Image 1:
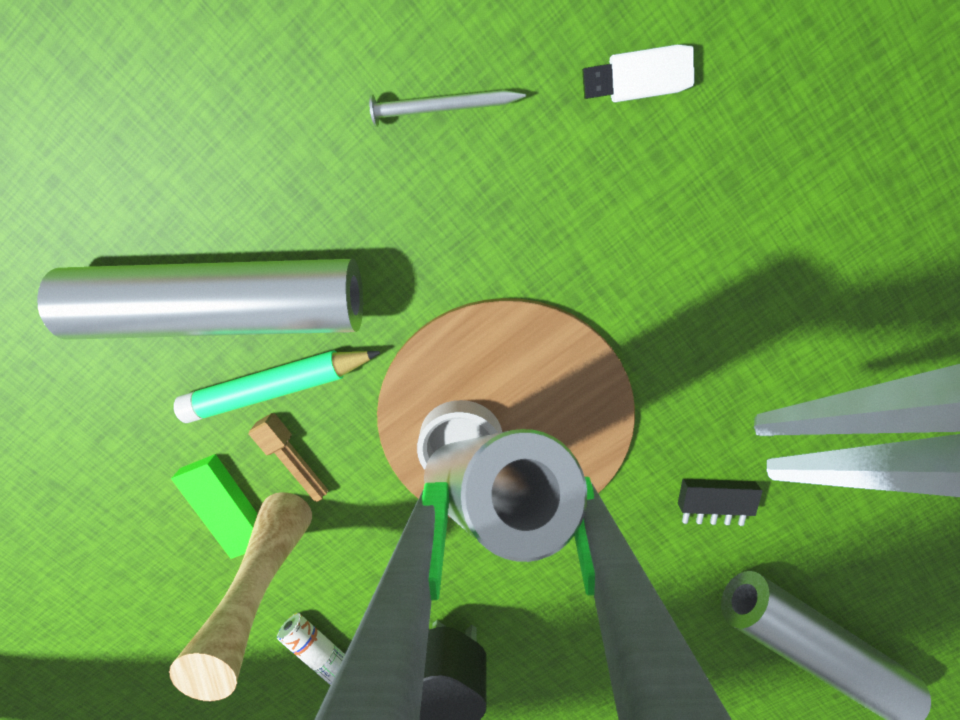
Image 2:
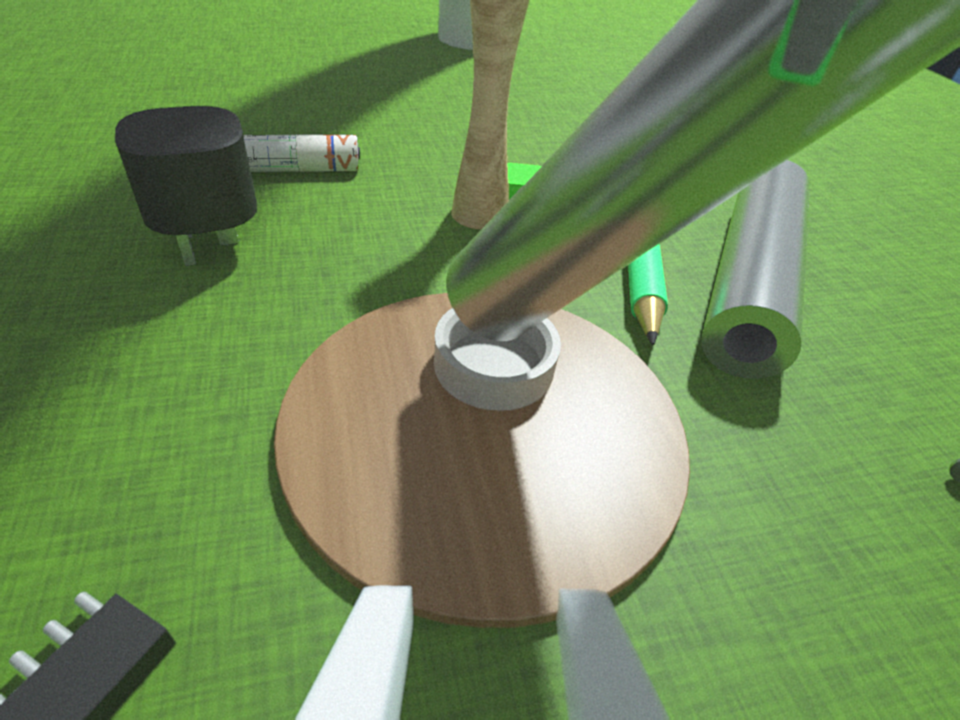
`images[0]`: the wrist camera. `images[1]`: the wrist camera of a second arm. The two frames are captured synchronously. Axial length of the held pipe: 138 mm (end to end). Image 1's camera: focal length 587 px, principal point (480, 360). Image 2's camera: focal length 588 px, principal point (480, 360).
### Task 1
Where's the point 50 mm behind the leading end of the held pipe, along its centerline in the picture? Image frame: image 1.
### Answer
(474, 480)
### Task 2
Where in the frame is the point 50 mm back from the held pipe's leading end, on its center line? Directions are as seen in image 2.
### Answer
(584, 216)
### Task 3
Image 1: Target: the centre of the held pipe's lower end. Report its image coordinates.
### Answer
(458, 476)
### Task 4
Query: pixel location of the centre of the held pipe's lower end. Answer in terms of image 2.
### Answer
(492, 293)
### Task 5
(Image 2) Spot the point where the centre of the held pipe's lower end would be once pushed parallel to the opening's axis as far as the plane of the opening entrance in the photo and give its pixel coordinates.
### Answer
(487, 333)
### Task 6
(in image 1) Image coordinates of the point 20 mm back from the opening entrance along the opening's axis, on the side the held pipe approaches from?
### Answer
(458, 472)
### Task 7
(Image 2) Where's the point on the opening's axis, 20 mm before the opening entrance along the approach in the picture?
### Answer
(504, 291)
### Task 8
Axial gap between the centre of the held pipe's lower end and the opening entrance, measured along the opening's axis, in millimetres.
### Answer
18 mm
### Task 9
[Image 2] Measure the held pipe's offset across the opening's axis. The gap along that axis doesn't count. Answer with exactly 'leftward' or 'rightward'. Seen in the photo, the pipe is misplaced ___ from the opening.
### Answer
leftward
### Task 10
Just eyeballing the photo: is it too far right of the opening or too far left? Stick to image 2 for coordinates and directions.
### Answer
It's too far left.
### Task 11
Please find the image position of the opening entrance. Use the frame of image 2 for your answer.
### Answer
(498, 337)
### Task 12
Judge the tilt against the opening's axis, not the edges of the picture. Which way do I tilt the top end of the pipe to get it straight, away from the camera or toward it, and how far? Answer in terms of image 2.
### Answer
Away from the camera, 22 degrees
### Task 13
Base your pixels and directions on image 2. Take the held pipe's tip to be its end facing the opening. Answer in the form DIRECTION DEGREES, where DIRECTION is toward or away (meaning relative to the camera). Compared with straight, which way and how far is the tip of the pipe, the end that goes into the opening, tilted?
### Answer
away 22
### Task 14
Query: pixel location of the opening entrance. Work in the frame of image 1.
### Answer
(460, 450)
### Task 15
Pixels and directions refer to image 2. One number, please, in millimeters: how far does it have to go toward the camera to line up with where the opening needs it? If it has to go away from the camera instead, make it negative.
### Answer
+1 mm
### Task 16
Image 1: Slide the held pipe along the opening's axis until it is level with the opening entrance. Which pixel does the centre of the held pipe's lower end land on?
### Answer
(460, 457)
